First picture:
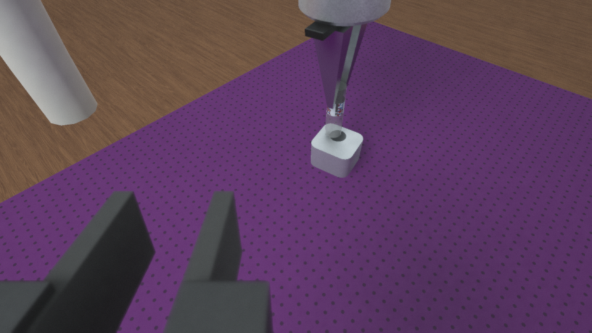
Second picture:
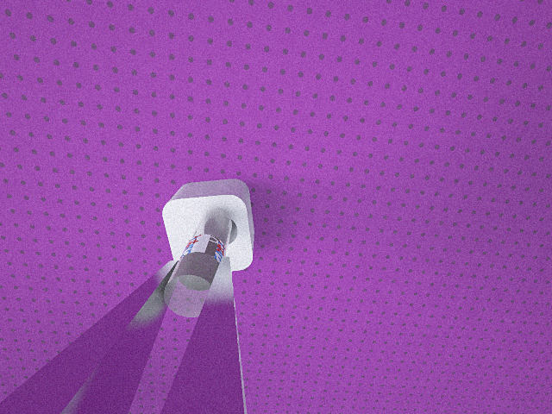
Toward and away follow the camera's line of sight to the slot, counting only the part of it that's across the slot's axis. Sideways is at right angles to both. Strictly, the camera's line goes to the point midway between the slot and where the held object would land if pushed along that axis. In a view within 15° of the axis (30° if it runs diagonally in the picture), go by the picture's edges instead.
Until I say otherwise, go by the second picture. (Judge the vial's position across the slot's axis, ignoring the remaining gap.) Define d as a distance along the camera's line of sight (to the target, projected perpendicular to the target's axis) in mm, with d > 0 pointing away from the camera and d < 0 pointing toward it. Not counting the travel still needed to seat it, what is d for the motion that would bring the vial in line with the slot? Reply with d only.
4.3
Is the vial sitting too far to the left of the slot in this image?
Yes
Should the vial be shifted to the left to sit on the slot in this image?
No
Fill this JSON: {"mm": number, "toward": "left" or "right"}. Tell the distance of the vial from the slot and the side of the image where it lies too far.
{"mm": 3.7, "toward": "left"}
